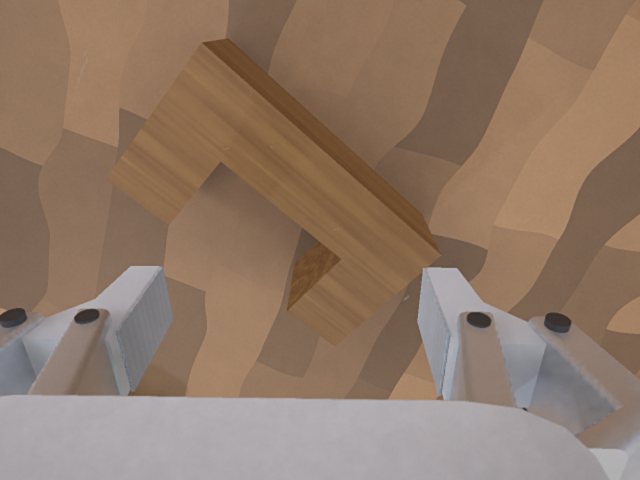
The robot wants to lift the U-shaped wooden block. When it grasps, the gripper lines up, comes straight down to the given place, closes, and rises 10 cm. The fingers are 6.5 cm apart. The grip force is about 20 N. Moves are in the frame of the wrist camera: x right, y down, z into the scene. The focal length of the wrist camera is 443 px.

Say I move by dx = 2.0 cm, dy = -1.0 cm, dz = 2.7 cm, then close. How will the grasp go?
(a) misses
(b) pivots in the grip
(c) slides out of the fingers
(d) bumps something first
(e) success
e

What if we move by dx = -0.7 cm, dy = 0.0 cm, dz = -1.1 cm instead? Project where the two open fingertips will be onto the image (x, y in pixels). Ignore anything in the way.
(120, 299) and (400, 301)

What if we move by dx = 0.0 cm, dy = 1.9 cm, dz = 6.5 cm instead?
(222, 320) and (383, 321)

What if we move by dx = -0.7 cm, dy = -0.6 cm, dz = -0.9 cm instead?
(125, 273) and (399, 274)
